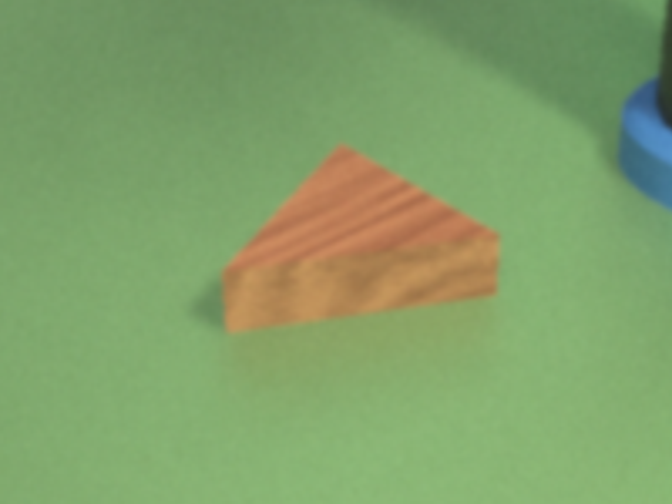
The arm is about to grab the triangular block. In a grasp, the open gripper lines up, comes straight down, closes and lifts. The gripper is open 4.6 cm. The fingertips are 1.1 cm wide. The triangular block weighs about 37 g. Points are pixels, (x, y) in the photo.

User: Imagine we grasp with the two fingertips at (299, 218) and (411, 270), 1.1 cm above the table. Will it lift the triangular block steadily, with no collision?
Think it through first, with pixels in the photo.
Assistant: Way in: a finger hits the triangular block at (446, 242).
Answer: No.
